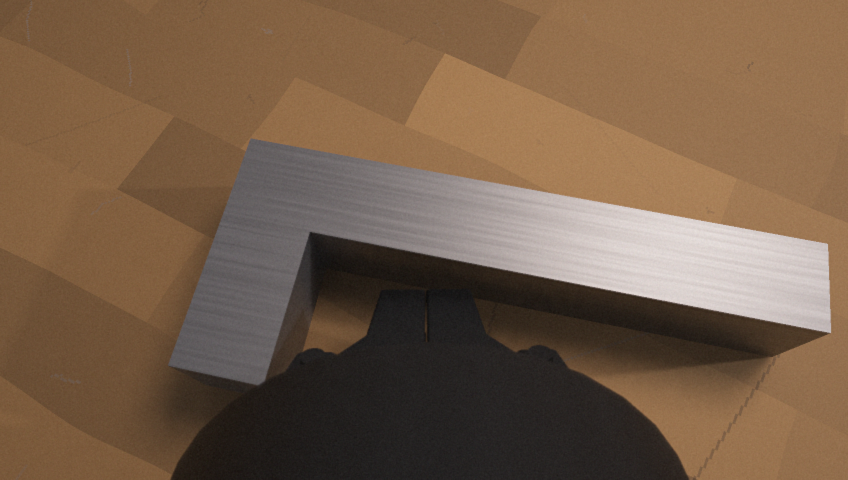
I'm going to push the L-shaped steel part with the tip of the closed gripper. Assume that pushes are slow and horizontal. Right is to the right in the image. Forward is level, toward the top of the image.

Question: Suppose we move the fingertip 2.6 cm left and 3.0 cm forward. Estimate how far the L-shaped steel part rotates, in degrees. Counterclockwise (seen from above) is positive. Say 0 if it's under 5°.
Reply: -18
